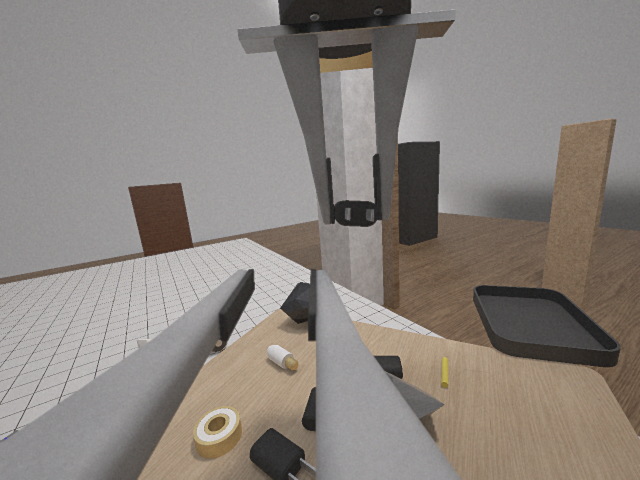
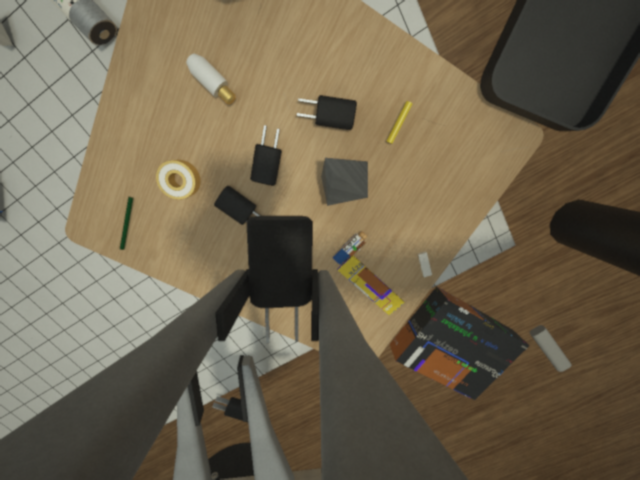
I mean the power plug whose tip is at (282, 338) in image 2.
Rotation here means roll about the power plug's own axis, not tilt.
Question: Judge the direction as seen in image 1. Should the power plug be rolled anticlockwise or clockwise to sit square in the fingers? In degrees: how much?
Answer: anticlockwise, 7°

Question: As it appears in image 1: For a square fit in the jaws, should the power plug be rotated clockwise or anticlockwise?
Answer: anticlockwise
